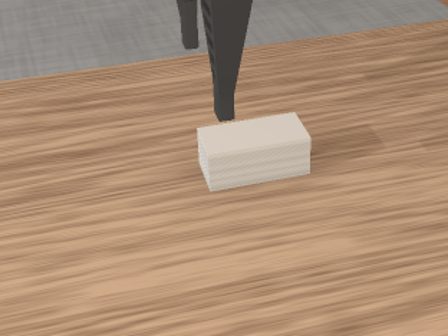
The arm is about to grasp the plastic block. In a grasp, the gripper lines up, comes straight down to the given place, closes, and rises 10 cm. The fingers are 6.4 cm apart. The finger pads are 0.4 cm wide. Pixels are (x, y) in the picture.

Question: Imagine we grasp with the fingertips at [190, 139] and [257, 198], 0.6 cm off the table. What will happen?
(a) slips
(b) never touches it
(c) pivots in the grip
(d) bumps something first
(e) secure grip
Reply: e
